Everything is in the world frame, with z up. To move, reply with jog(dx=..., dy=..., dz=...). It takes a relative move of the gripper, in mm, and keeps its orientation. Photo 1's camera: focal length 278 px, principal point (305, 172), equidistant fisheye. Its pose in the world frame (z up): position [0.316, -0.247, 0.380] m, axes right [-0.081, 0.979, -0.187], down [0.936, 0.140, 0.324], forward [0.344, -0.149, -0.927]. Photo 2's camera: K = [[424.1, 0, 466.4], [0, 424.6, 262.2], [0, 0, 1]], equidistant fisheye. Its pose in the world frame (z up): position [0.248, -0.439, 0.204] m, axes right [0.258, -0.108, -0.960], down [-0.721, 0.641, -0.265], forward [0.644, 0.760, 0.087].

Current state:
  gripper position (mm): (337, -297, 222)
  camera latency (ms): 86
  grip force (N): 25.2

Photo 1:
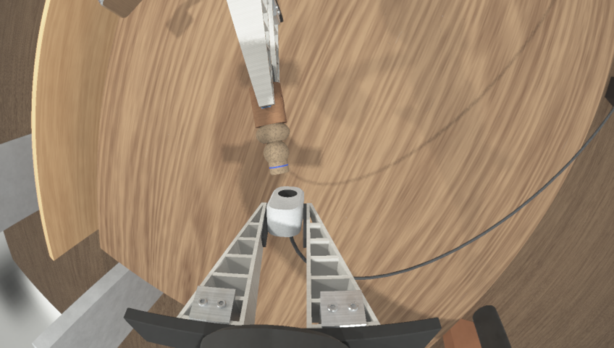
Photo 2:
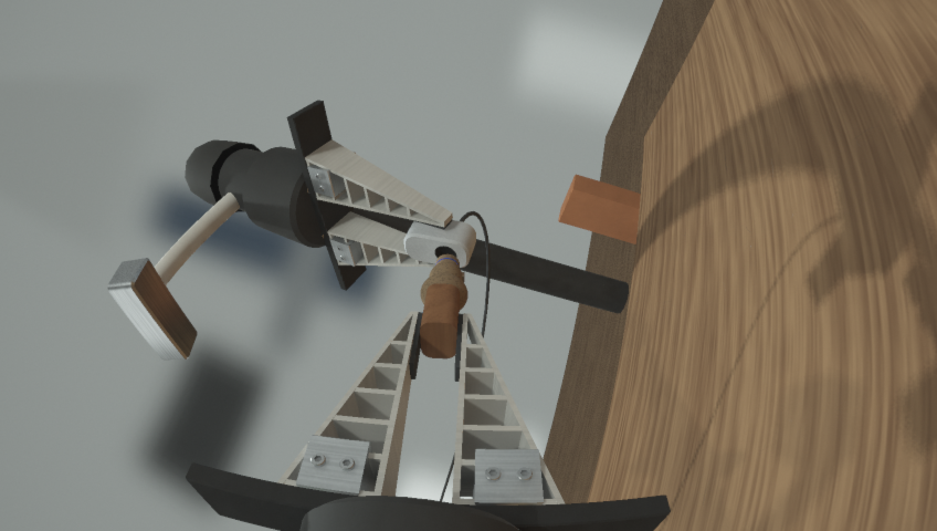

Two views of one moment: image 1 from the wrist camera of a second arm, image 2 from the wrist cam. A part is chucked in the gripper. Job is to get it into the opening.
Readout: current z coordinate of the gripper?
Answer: 222
